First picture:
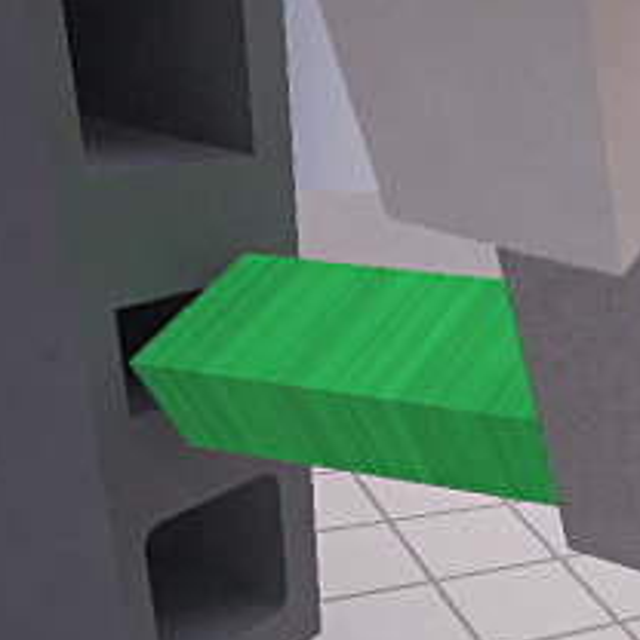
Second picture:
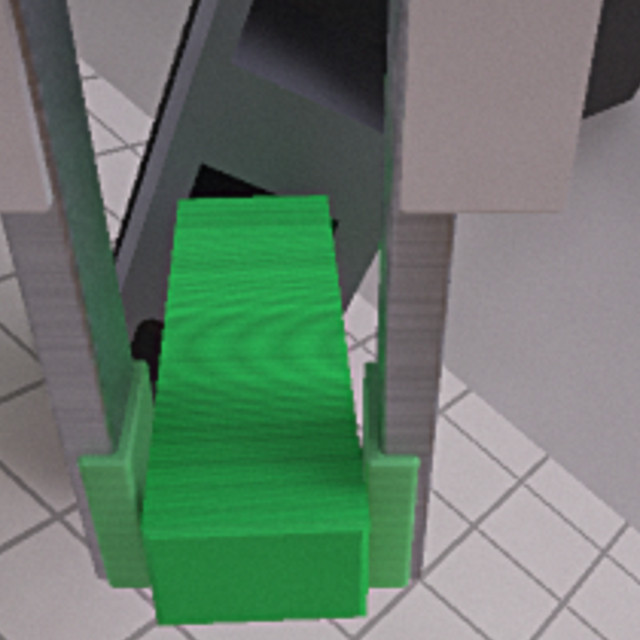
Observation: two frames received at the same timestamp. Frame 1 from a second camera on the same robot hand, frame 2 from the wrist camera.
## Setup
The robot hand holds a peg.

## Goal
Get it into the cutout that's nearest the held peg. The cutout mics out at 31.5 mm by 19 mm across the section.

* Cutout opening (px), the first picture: (197, 343)
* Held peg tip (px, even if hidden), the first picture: (211, 347)
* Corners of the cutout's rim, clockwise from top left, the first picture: (114, 309), (259, 274), (266, 371), (130, 418)
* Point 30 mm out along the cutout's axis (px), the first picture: (340, 384)
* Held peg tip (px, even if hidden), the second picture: (255, 238)
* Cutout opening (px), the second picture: (255, 230)
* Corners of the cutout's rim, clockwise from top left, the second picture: (201, 162), (339, 221), (305, 292), (173, 239)
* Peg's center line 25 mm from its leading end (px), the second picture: (256, 292)
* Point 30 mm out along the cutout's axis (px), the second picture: (248, 311)
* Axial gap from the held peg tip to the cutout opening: 3 mm
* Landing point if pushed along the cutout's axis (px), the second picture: (256, 231)
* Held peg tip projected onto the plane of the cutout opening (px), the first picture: (198, 343)

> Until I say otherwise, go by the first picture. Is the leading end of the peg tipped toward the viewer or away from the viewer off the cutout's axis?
Away

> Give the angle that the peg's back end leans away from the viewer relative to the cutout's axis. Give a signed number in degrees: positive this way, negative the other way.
-3

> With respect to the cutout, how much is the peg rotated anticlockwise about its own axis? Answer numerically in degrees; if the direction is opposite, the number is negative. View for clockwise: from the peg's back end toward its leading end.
24

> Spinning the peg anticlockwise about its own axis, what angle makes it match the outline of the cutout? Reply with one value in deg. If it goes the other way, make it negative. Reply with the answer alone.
-24

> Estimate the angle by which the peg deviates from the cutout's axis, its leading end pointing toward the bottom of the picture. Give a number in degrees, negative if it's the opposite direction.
7

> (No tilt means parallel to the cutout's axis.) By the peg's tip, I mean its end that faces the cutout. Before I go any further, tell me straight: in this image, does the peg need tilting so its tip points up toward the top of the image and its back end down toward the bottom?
Yes

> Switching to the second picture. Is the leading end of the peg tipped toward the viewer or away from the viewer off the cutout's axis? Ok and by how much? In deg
7° away
